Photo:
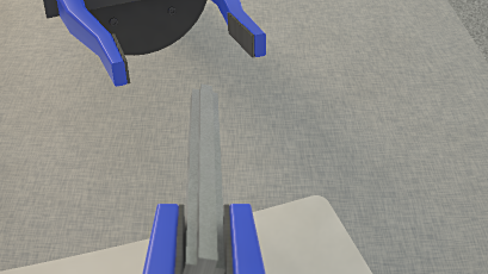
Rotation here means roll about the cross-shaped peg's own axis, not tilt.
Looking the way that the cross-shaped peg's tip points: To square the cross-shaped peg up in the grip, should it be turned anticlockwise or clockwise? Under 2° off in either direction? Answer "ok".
Anticlockwise
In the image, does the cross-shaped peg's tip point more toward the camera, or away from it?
Away
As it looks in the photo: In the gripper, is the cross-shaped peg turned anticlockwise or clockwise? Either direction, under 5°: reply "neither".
Clockwise
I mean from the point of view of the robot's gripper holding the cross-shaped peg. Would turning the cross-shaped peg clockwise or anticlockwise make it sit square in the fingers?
Anticlockwise
